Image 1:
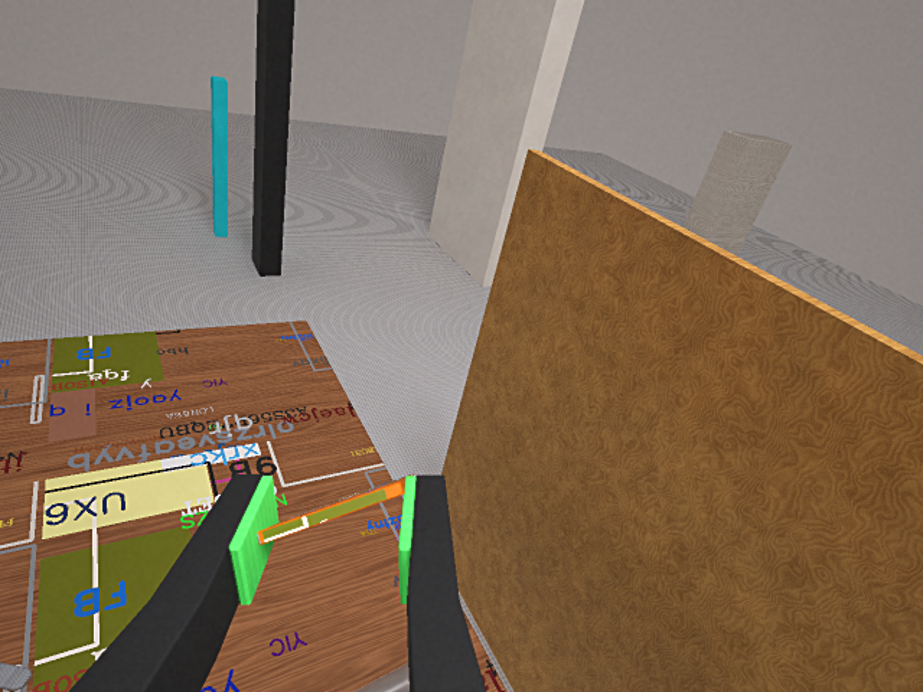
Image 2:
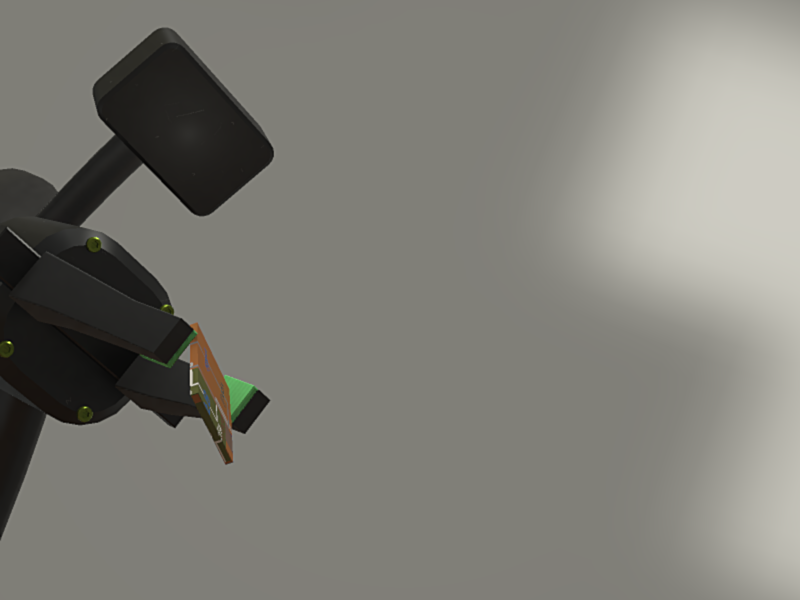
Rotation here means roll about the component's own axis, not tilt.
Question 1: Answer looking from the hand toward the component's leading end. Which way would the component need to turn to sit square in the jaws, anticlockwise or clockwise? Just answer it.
clockwise
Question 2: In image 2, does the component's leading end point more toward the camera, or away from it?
toward
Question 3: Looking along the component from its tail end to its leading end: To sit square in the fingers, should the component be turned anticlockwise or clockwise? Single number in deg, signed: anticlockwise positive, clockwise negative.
-19
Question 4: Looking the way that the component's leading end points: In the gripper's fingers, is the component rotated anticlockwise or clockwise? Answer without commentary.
anticlockwise
